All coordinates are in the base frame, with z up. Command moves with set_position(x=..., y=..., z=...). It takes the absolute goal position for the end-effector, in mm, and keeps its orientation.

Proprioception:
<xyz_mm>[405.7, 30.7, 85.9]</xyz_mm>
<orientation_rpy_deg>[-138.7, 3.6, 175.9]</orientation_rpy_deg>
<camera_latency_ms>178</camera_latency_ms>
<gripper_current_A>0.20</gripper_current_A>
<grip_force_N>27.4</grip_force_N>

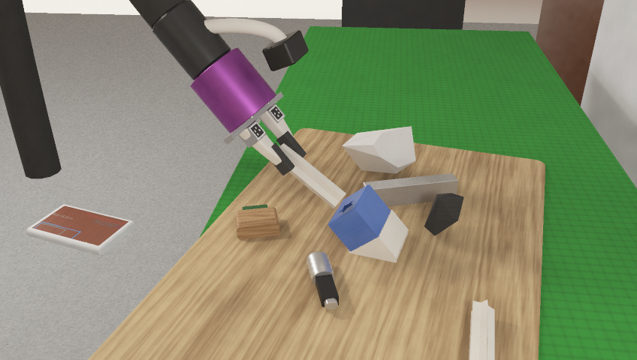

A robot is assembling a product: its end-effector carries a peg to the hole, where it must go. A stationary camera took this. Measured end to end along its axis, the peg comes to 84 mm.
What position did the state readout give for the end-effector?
[405.7, 30.7, 85.9]
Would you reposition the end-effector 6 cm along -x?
set_position(x=345.7, y=30.7, z=85.9)
